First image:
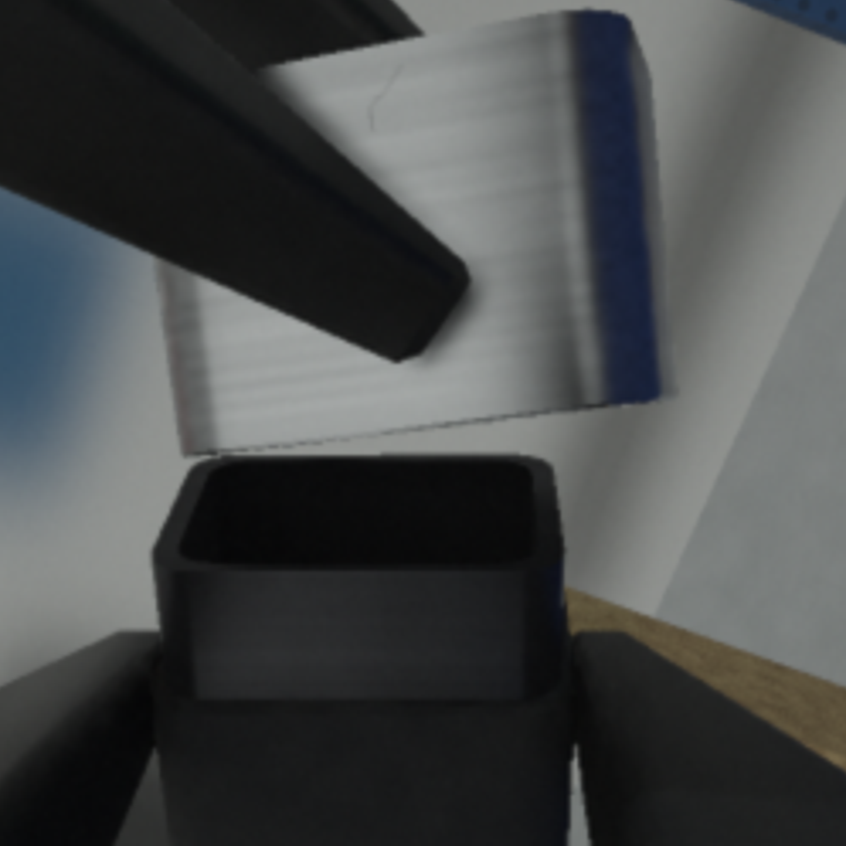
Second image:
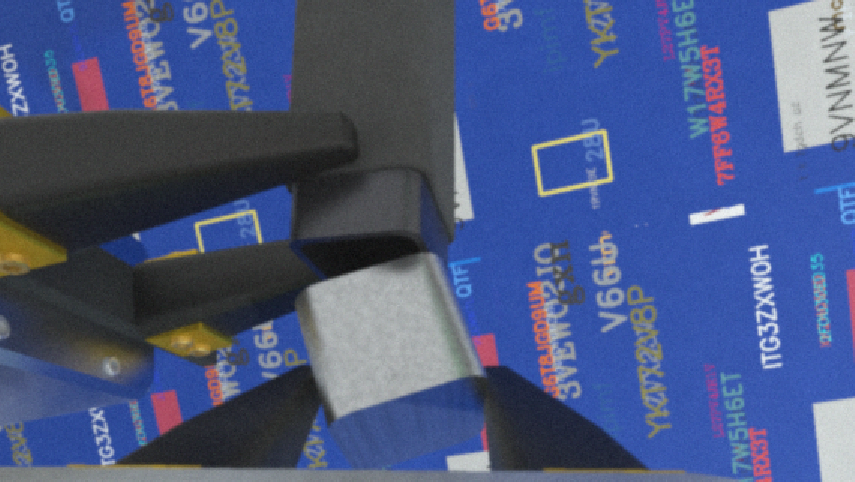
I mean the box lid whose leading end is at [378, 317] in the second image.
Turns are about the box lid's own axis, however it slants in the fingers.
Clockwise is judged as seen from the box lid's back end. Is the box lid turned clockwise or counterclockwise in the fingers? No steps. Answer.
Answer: counterclockwise
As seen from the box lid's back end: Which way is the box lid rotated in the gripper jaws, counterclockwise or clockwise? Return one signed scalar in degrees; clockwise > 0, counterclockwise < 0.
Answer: -2
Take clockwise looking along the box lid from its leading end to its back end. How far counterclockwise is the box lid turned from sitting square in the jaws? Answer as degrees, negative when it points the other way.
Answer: -2
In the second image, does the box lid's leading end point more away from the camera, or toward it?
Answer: away
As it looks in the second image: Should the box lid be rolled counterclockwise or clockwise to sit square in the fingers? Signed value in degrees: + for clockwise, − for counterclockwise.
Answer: +2
